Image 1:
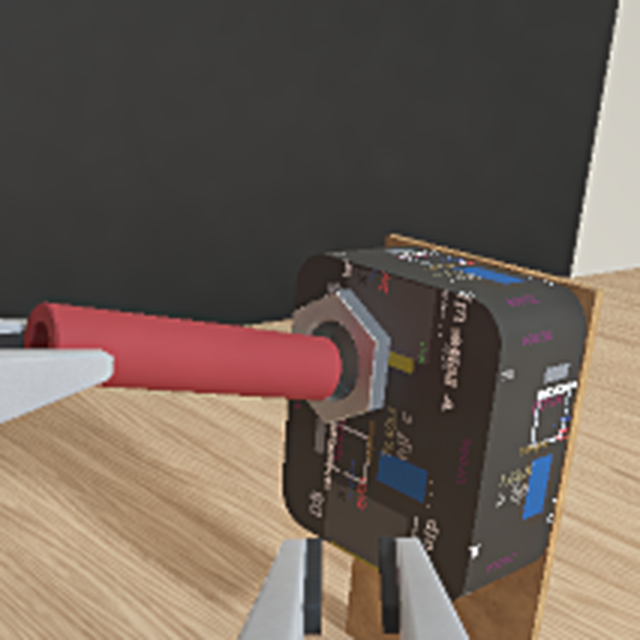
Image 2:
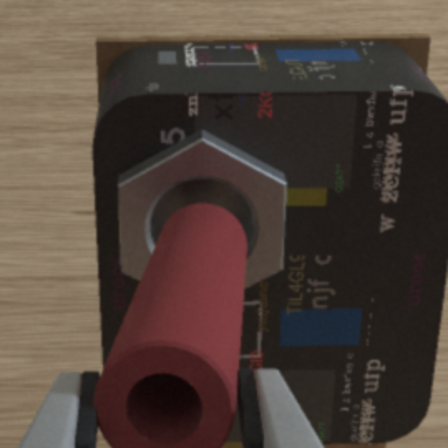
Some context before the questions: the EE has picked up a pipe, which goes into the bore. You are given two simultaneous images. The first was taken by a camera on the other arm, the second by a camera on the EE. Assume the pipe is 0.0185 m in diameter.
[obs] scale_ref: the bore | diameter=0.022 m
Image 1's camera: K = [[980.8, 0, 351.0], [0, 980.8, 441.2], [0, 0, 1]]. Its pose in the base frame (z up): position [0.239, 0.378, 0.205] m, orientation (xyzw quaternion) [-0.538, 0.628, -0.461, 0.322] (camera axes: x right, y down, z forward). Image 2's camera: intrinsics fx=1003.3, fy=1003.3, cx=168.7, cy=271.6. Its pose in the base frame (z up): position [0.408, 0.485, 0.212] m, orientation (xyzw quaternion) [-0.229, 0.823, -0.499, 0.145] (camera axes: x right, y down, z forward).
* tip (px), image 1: (319, 368)
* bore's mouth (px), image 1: (329, 359)
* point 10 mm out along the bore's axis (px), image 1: (303, 364)
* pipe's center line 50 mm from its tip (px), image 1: (168, 354)
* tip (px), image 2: (202, 246)
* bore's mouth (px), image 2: (202, 229)
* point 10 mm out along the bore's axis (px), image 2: (203, 250)
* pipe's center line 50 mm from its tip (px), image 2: (184, 323)
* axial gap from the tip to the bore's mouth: 4 mm
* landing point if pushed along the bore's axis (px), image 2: (202, 238)
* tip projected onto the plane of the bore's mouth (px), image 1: (329, 367)
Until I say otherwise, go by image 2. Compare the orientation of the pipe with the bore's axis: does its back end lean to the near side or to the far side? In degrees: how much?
near side, 12°
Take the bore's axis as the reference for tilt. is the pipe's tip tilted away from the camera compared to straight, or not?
yes
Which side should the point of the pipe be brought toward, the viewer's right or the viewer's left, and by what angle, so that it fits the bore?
The viewer's left, 5°
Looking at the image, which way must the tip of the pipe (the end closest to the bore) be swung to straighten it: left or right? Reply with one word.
left
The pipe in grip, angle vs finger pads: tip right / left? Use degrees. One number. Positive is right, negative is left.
+6
